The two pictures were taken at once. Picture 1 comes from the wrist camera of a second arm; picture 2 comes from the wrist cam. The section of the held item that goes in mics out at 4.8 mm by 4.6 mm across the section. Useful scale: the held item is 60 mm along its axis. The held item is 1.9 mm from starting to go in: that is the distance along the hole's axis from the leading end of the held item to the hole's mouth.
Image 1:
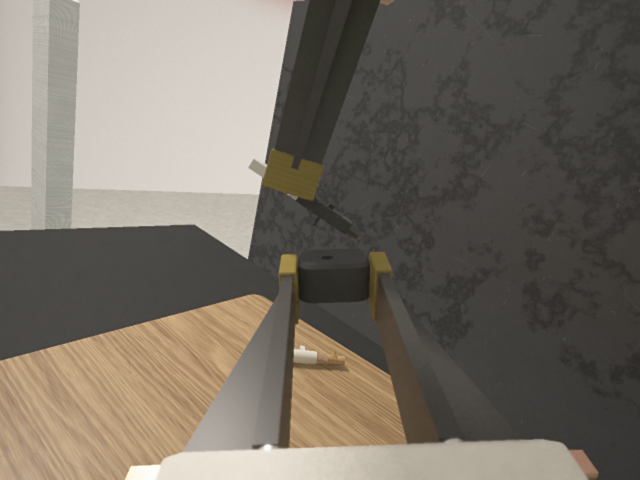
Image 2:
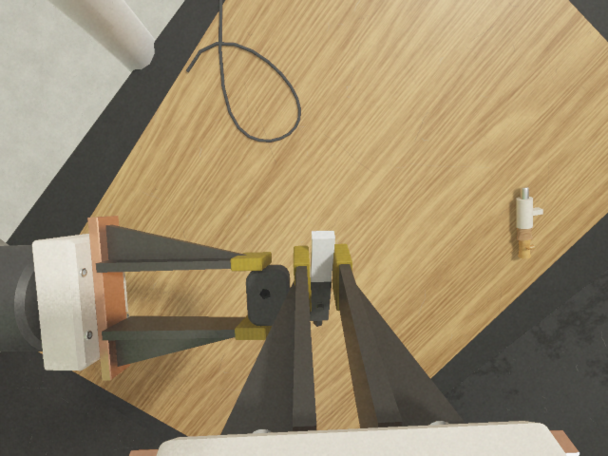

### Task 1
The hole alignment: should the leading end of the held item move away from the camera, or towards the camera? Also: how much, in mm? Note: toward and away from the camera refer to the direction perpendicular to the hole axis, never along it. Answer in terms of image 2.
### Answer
11 mm towards

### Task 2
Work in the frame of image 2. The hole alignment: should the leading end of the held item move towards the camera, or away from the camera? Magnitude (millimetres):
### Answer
11 mm towards

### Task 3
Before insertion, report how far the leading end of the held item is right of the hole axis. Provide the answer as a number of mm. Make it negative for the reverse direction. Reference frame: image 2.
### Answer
29

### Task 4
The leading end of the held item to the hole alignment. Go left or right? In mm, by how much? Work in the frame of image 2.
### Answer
29 mm left

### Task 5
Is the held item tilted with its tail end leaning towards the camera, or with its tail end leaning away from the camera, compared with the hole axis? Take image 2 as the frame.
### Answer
towards

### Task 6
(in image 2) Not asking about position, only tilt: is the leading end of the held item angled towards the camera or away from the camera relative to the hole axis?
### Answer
away

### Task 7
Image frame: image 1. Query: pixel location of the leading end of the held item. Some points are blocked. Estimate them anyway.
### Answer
(358, 234)

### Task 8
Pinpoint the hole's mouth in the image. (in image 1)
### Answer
(327, 257)

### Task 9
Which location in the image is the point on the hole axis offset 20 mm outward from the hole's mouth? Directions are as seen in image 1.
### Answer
(326, 210)

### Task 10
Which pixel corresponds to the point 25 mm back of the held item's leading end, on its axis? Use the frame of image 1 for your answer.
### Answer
(315, 205)

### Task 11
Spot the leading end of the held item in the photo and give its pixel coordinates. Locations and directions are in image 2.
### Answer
(317, 323)

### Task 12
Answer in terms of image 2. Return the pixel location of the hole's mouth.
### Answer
(265, 294)

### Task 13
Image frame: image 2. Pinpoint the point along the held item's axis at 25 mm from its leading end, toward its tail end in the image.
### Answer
(319, 291)

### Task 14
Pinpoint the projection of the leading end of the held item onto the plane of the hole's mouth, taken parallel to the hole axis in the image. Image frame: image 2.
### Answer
(317, 321)

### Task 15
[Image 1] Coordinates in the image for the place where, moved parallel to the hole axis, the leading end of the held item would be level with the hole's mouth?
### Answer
(358, 238)

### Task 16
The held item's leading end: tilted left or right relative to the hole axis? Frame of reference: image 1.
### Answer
right

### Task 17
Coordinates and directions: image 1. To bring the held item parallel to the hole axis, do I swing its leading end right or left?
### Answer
left

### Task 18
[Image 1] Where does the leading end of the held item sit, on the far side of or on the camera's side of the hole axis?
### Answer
far side

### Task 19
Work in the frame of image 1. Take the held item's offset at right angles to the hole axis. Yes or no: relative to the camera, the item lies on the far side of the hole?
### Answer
Yes
